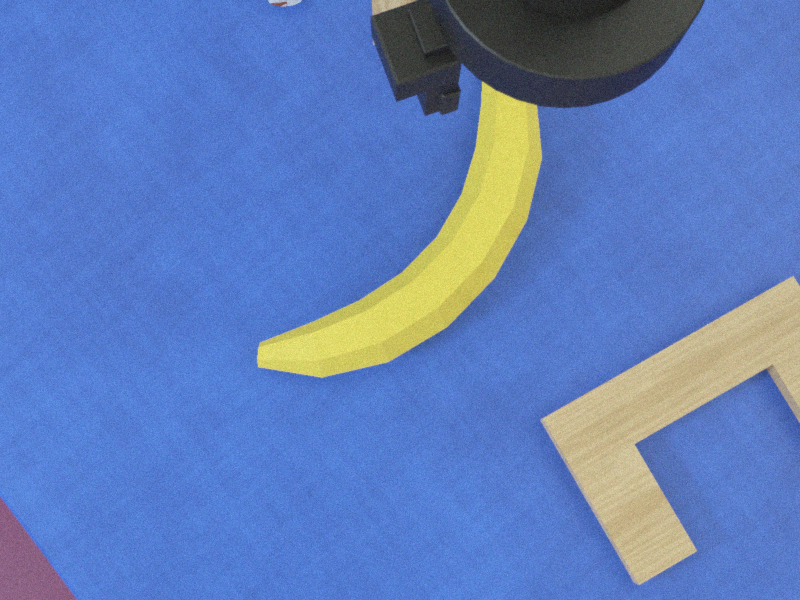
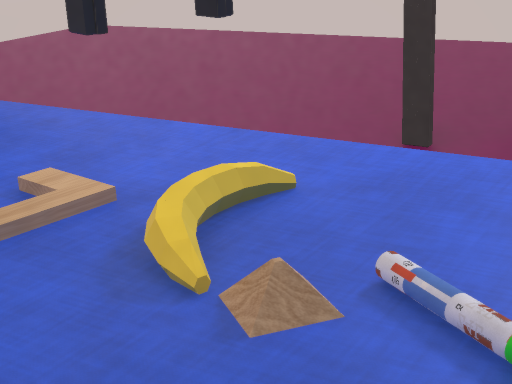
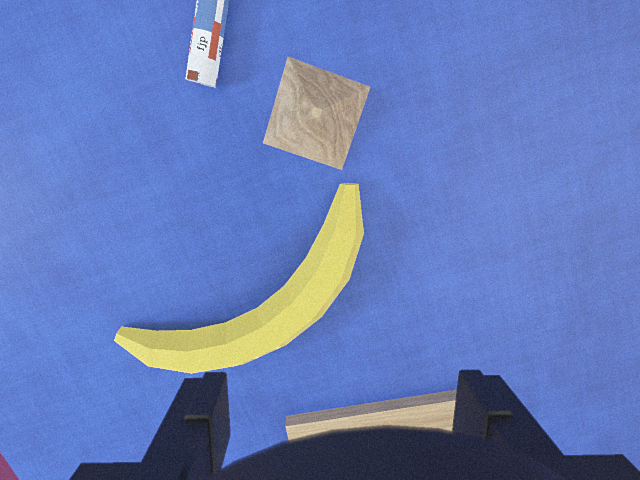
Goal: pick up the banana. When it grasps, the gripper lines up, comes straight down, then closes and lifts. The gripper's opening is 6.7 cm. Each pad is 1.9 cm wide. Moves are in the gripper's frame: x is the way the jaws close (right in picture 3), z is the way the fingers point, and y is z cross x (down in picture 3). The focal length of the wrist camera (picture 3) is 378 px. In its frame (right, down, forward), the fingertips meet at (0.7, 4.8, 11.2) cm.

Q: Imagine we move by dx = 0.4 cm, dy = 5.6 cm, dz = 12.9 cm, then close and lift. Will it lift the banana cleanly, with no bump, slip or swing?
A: No.

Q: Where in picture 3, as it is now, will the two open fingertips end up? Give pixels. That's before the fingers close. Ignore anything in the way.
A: (280, 344) and (381, 343)

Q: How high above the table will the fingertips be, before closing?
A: 0.8 cm

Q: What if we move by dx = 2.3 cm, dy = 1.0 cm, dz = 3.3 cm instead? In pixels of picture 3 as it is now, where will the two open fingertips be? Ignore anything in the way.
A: (308, 367) and (479, 366)

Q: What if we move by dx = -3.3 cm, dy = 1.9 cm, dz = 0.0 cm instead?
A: (124, 460) and (343, 456)

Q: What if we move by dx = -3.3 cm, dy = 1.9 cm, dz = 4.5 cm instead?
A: (173, 371) and (332, 370)

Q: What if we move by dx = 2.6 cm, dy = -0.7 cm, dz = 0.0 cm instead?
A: (317, 381) and (543, 379)

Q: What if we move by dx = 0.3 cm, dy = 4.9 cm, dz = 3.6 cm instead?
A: (260, 445) and (418, 443)

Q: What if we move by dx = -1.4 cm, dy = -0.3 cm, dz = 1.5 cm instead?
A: (194, 364) and (396, 362)

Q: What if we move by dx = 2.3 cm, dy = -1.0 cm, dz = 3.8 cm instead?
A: (307, 314) and (479, 313)
